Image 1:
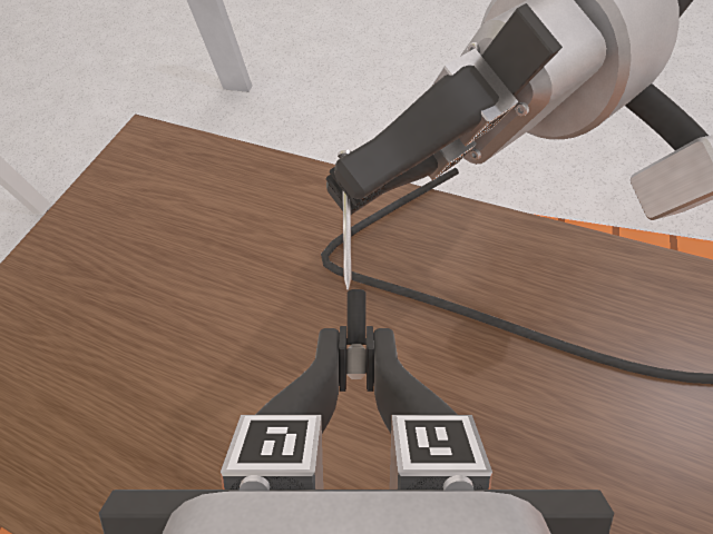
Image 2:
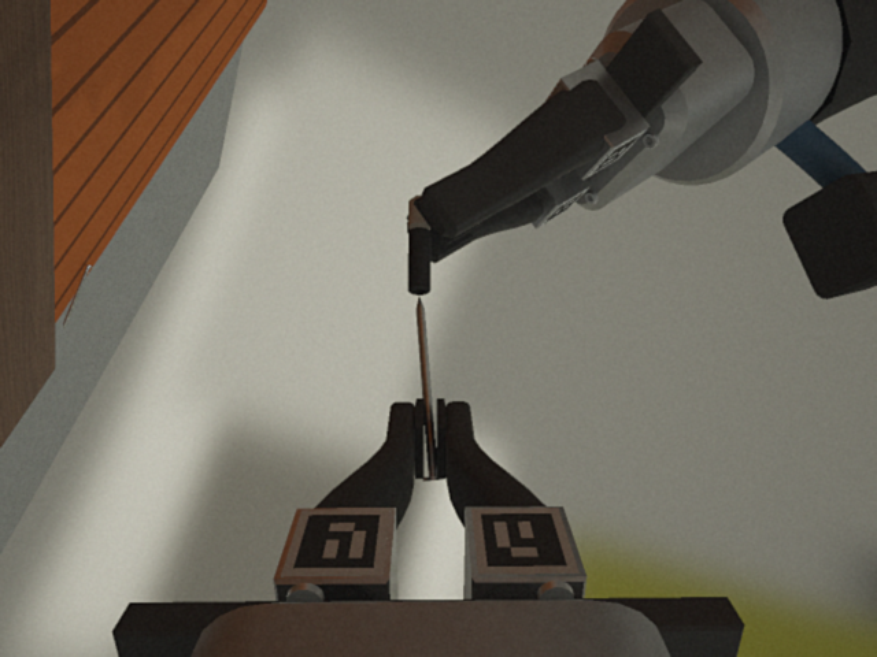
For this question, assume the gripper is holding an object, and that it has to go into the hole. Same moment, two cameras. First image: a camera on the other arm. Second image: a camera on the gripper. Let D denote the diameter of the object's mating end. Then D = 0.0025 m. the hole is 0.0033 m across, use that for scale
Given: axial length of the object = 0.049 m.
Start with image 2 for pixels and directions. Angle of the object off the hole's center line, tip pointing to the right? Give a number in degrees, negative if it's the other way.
-4
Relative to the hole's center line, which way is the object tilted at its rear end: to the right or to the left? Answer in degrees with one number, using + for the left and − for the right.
-4
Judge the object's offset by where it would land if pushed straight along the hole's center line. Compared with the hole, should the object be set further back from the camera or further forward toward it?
Further forward
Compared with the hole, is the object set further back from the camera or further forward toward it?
Further back
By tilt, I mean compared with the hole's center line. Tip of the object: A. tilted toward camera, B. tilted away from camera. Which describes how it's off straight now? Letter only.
A
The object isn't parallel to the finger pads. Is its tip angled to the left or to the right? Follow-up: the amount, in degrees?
Left, 4°
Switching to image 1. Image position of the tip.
[347, 290]
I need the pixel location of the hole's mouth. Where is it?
[356, 291]
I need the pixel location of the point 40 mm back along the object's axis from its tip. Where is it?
[346, 177]
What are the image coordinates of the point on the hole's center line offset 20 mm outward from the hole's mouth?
[356, 235]
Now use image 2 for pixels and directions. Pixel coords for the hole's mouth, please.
[419, 291]
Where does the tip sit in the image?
[419, 296]
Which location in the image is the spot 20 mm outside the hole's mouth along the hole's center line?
[418, 363]
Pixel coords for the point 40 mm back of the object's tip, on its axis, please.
[430, 444]
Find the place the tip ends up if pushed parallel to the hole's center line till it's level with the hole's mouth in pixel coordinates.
[419, 295]
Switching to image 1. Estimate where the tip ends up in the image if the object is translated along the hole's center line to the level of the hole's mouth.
[347, 290]
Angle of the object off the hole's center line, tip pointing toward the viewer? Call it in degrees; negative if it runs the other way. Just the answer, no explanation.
-5
